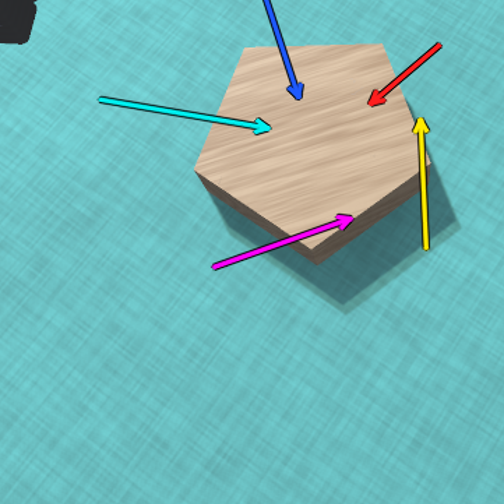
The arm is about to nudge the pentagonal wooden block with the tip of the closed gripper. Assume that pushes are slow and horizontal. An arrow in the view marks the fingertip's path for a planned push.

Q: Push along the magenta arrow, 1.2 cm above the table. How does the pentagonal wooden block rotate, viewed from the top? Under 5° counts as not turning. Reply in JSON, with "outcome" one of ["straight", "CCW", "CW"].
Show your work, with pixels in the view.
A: The push goes from [214, 266] to [350, 218].
In the view, it goes mostly right.
The center of mass is at [315, 143].
The push's line passes below the center of mass.
Pushing right, below the center of mass, turns it counterclockwise.
Answer: {"outcome": "CCW"}
